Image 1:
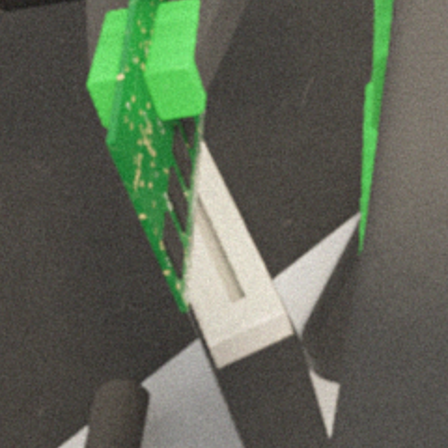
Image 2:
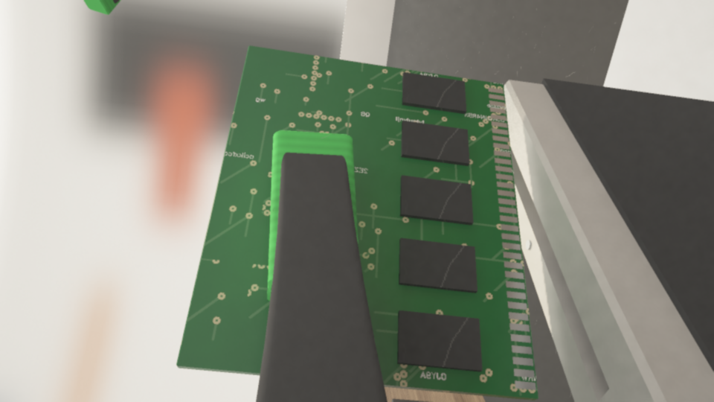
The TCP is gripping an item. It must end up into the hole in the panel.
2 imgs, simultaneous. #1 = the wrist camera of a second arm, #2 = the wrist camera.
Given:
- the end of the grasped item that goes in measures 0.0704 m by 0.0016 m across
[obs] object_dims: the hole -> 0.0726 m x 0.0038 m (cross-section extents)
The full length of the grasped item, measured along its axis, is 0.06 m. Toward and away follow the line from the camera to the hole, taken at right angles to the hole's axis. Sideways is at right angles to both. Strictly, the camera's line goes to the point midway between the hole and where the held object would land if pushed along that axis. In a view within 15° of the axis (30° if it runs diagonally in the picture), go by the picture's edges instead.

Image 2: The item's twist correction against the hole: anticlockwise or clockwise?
The twist correction is anticlockwise.

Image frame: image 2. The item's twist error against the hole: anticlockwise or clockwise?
The twist error is clockwise.

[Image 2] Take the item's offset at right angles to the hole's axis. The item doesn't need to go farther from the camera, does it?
No, it doesn't.

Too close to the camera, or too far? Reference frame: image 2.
Too far.

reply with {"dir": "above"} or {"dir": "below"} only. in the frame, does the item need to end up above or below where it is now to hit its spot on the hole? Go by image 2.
{"dir": "below"}

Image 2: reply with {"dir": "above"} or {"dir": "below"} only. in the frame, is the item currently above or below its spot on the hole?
{"dir": "above"}
